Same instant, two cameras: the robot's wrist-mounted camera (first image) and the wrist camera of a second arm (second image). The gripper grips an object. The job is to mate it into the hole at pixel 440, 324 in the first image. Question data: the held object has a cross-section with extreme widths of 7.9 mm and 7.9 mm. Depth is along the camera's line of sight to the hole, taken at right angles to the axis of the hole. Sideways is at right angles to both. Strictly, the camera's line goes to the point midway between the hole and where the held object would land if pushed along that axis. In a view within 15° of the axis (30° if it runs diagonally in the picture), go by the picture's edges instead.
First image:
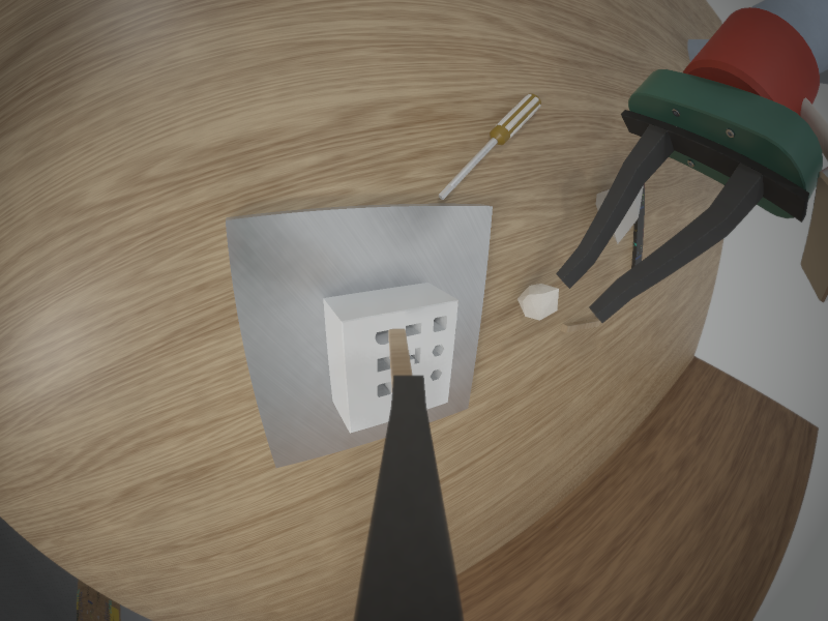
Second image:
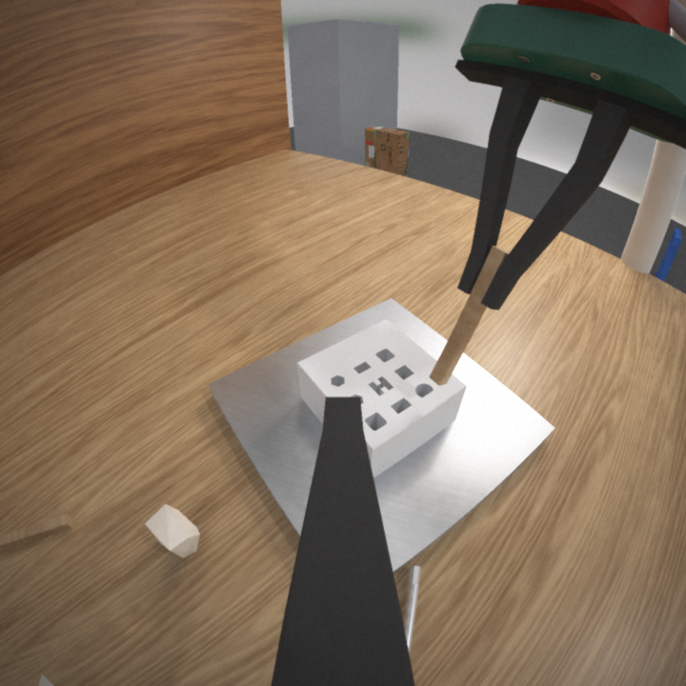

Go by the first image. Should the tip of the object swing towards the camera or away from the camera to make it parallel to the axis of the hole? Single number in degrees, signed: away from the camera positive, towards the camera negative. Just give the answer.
-18
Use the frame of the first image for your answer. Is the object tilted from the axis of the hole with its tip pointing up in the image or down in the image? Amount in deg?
16° up
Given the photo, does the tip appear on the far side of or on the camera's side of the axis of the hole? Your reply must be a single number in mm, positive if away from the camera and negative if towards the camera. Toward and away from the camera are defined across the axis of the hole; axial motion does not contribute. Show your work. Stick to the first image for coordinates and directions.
The first image: tip at (397, 336), hole at (440, 324)
The second image: tip at (438, 380), hole at (375, 421)
Let g be the gap along the axis, d the offset away from the first image's camera, and s the offset downward in the first image
s ≈ 18.8 mm
In the first image it looks -13.0 mm out along the axis: 0.67 g + 0.74 d - 0.05 s = -13.0
In the second image it looks 30.5 mm across the axis (right is positive): -1.0 d + 0.04 s = 30.5
Solving: g = 14.9 mm, d = -29.7 mm
=> -29.7
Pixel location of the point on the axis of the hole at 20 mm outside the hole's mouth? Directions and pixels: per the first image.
(461, 339)
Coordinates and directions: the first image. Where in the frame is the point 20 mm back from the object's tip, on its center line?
(399, 358)
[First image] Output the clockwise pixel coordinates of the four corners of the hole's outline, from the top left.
(433, 318), (447, 315), (446, 329), (432, 332)
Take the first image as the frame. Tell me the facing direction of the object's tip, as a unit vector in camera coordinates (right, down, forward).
[-0.08, -0.39, 0.92]
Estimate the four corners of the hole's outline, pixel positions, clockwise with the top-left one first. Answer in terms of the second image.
(363, 420), (377, 411), (388, 423), (374, 431)
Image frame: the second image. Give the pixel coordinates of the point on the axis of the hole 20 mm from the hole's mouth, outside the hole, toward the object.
(377, 397)
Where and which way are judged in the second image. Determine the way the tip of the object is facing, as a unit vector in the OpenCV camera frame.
[-0.31, 0.83, 0.47]
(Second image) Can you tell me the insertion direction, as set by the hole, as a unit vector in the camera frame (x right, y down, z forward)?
[0.02, 0.73, 0.68]
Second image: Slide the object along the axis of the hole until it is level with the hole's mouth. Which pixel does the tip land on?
(433, 398)
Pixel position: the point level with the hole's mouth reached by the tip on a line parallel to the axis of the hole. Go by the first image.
(383, 323)
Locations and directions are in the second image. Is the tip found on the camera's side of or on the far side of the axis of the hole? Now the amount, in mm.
21.3 mm to the far side
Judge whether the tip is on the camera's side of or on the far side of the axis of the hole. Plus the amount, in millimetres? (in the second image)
21.3 mm to the far side
